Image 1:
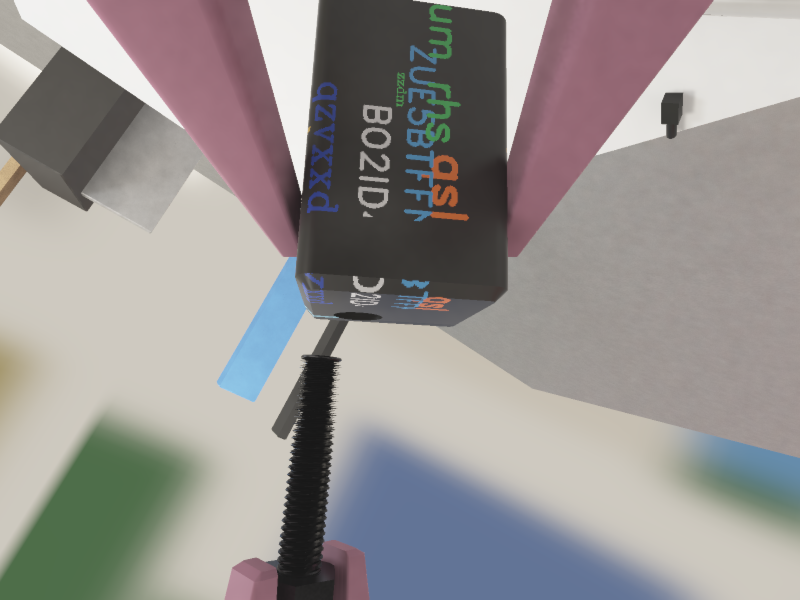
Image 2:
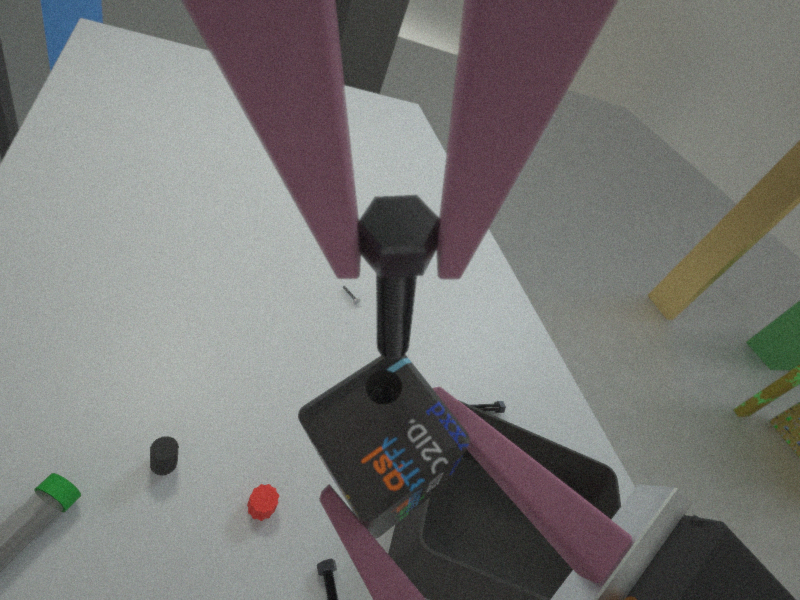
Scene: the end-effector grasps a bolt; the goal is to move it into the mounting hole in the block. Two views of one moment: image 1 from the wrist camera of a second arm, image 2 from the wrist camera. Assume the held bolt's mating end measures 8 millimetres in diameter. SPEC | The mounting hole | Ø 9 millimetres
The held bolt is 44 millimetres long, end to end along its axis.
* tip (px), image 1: (321, 356)
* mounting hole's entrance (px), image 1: (358, 316)
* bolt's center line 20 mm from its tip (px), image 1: (309, 466)
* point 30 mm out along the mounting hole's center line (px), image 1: (348, 488)
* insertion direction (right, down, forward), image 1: [0.04, -0.98, 0.20]
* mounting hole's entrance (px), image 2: (383, 386)
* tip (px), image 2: (392, 345)
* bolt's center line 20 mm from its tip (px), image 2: (395, 300)
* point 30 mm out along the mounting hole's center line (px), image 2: (381, 330)
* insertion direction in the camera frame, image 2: [-0.01, 0.51, 0.86]
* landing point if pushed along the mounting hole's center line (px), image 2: (392, 357)
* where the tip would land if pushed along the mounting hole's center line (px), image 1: (324, 318)

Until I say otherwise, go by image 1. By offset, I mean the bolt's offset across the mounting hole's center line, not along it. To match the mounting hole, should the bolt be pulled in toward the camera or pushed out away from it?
Pulled in

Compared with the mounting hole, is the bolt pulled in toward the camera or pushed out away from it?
Pushed out

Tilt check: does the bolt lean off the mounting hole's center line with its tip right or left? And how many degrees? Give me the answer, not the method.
2° right

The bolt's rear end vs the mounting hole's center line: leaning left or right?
left

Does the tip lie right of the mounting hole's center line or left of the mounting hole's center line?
left

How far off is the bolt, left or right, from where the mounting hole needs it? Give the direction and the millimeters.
6.3 mm left
